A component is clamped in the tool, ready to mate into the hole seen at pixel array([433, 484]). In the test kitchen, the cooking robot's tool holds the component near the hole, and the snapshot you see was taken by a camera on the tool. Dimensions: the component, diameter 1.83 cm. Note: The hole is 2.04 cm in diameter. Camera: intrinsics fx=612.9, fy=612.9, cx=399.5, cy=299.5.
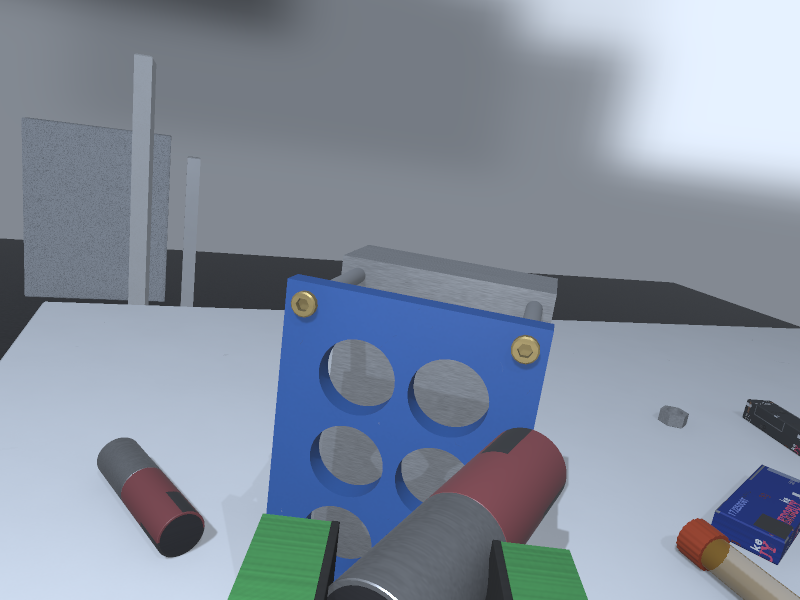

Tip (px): (526, 466)
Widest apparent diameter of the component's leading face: 85 px
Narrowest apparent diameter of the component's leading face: 70 px
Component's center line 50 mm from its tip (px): (421, 584)
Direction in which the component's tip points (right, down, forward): [0.51, -0.14, 0.85]
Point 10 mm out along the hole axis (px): (424, 505)
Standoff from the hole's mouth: 10 mm
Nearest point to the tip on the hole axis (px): (424, 505)
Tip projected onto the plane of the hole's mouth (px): (529, 446)
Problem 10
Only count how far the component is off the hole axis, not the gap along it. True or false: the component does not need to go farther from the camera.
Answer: False
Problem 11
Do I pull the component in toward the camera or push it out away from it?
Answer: Push it out away from the camera, 18 mm.
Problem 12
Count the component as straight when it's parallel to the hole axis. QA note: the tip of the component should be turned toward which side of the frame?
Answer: Left
